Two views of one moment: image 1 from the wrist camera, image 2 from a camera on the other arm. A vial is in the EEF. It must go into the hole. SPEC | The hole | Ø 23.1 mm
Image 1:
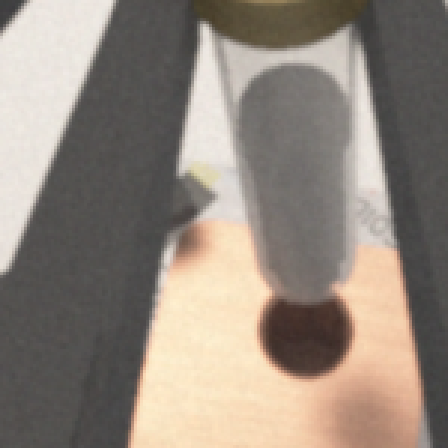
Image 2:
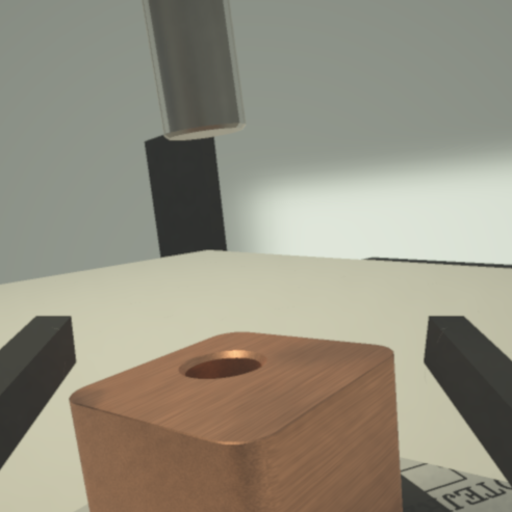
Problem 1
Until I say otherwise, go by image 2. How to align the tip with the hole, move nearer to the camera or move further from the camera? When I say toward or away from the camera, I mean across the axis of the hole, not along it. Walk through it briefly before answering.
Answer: Image 2: tip at (205, 134), hole at (222, 363)
Image 1: tip at (306, 253), hole at (305, 328)
Let g be the gap along the axis, d the offset away from image 2's camera, and s the offset to the right in image 2
s ≈ 3.0 mm
In image 2 it looks 62.3 mm out along the axis: 0.96 g + 0.29 d = 62.3
In image 1 it looks 0.3 mm across the axis (right is positive): 0.84 d + 0.54 s = 0.3
Solving: g = 65.4 mm, d = -1.6 mm
=> Further

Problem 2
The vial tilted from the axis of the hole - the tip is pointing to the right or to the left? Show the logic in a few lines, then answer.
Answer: Tip at (205, 134)
20 mm back along its center line: (194, 55)
If it were straight, that would be at (196, 55)
The difference has a component of 2.6 px to the left
At about 3.8 px/mm, that's 2.6 / 3.8 = 0.7 mm
Its top leans asin(0.7 / 20) = 2° that way, so its tip points to the right
=> Right

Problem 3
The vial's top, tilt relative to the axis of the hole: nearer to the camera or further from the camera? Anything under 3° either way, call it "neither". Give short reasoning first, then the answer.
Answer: If it were straight, the vial would be seen about 96° from end-on
It's seen about 95° from end-on
Its top leans 96 - 95 = 1° nearer to the camera, so its tip points further from the camera
=> neither
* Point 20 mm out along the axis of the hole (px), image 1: (305, 305)
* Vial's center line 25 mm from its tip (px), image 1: (301, 205)
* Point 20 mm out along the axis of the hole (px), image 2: (214, 298)
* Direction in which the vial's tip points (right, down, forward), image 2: [0.14, 0.97, 0.22]
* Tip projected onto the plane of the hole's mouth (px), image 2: (232, 364)
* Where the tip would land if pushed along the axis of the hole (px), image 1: (307, 341)

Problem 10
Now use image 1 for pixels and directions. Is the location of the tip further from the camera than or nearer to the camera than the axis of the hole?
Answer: Nearer

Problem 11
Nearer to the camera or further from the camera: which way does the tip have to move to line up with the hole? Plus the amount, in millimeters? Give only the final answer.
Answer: 3.3 mm further
